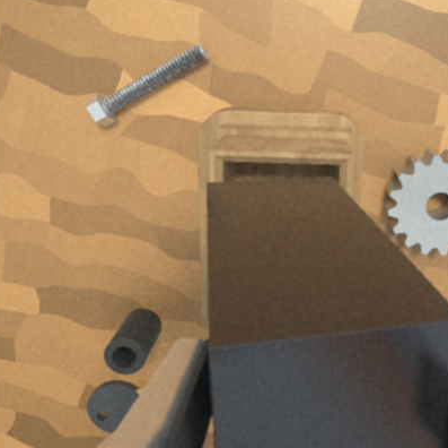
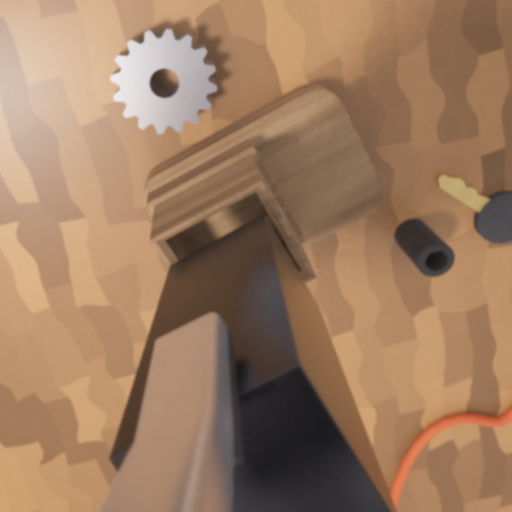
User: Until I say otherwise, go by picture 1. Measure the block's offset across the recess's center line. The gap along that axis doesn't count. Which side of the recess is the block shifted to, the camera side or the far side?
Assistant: The far side, 1 mm.
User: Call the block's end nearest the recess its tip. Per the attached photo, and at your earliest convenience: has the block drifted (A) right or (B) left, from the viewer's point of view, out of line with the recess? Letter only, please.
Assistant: B
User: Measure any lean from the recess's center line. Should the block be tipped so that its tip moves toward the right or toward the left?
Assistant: Its tip should move toward the right.
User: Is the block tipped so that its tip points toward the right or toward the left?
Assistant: Its tip points toward the left.
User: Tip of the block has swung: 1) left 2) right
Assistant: 1
